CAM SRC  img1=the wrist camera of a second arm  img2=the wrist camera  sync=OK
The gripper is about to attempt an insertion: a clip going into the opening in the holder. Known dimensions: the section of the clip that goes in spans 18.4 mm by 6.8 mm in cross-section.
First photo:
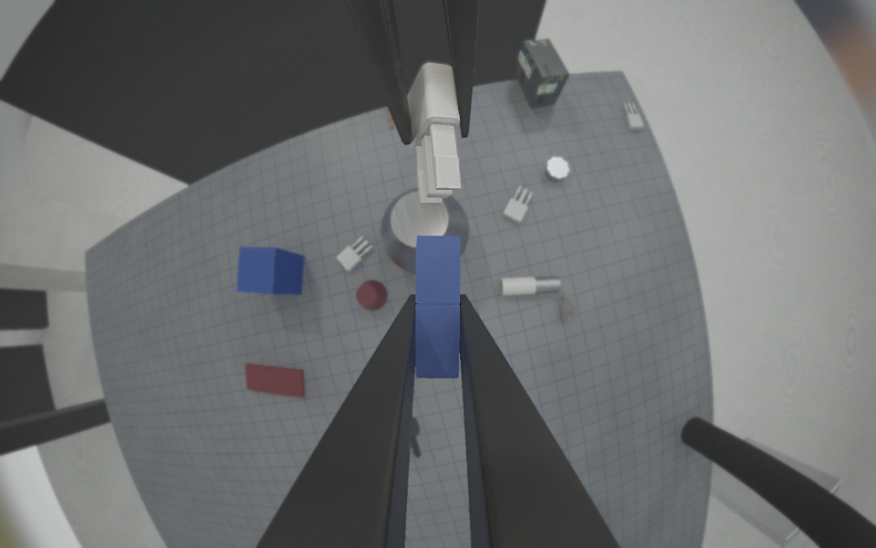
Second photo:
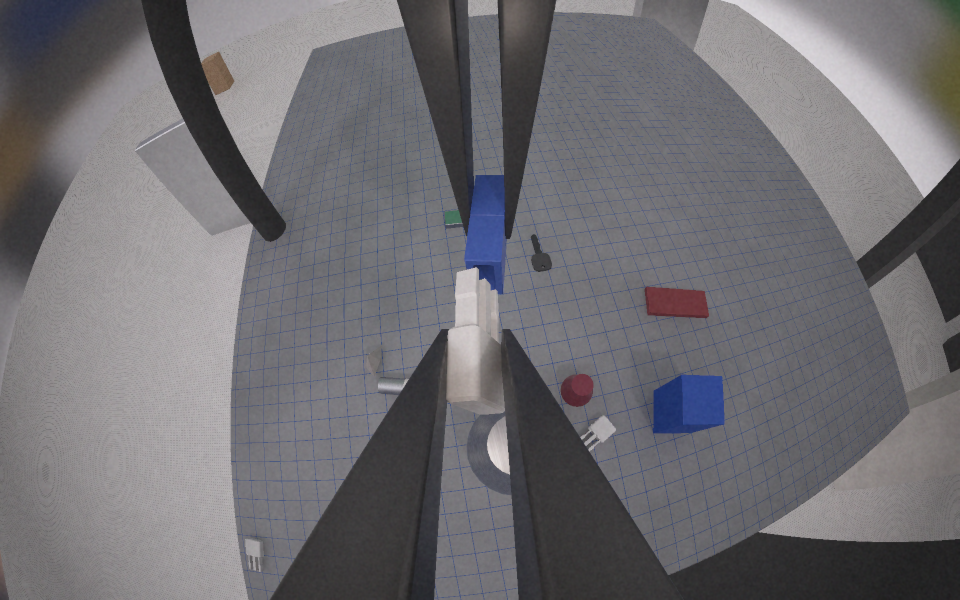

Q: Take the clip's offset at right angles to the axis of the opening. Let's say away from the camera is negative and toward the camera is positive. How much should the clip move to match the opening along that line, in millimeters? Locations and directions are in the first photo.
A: -15.9 mm
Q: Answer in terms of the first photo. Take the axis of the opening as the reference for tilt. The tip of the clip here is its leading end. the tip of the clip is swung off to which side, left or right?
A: right
